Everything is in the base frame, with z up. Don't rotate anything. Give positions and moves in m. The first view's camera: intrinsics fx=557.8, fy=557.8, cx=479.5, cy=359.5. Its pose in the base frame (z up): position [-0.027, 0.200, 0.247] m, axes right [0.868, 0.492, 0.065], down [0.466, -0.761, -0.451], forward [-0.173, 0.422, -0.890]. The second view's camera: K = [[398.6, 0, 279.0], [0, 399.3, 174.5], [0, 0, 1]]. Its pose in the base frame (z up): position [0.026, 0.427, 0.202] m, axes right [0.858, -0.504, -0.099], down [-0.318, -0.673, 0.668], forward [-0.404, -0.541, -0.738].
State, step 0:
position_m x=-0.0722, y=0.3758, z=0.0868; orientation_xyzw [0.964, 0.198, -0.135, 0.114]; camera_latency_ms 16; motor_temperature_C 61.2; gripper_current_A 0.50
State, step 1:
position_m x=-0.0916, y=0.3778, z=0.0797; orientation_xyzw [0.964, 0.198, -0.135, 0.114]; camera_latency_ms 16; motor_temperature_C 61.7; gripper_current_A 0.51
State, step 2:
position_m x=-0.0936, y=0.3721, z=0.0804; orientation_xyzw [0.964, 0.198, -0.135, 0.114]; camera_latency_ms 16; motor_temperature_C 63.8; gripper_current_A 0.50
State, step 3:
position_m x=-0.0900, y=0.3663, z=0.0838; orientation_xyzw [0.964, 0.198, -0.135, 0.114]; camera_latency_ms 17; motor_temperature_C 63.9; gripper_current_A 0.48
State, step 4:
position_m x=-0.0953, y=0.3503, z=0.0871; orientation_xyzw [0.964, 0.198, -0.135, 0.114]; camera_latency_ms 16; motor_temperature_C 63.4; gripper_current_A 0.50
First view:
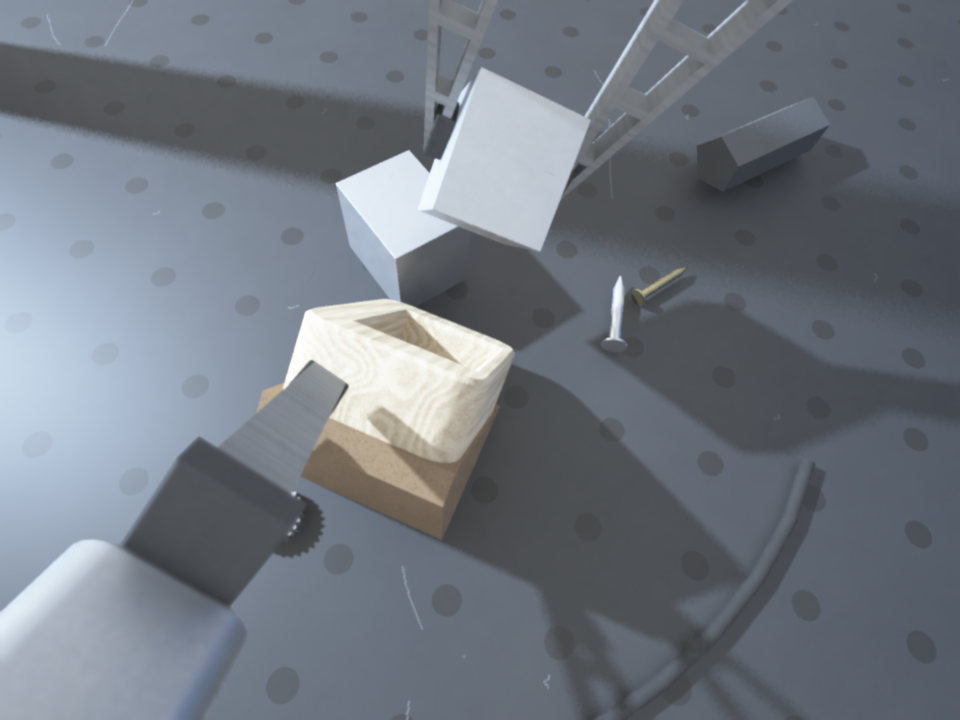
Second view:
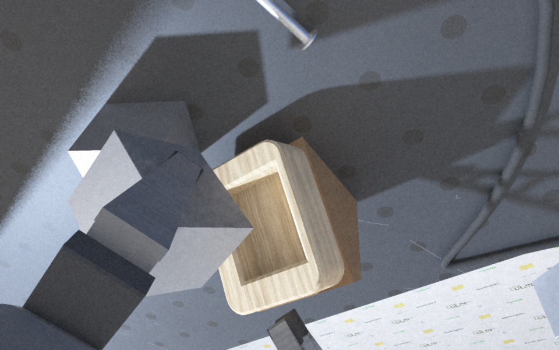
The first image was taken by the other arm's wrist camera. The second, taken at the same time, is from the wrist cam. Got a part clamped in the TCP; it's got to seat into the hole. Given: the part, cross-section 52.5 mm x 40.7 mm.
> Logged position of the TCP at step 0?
x=-0.0722, y=0.3758, z=0.0868

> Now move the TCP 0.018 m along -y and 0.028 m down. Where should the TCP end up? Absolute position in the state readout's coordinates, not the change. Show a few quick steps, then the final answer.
Now at x=-0.0953, y=0.3503, z=0.0871
Move by x=0.0000, y=-0.0180, z=-0.0280
x: -0.0953 + 0.0000 = -0.0953
y: 0.3503 - 0.0180 = 0.3323
z: 0.0871 - 0.0280 = 0.0591
Answer: x=-0.0953, y=0.3323, z=0.0591
